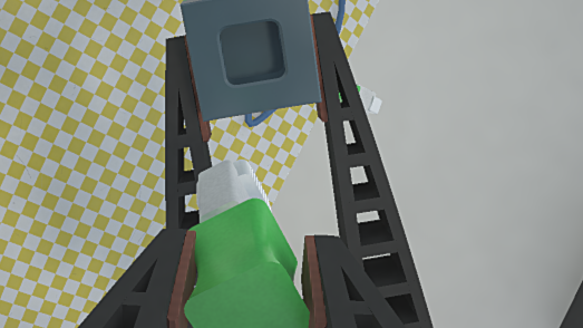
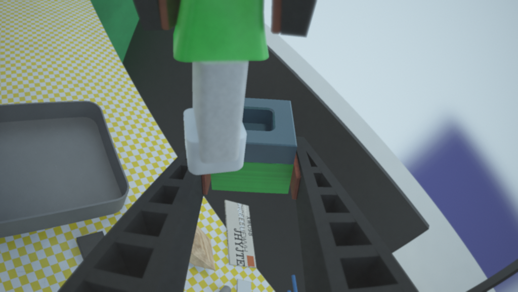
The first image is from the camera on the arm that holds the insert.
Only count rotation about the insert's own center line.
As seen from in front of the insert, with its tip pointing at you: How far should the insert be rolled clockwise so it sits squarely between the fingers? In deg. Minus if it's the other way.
-28.9
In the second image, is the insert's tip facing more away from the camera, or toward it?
away
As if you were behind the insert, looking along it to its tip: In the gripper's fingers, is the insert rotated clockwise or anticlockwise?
anticlockwise
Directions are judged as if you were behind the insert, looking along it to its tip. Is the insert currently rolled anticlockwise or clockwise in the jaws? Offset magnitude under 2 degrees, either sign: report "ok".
anticlockwise
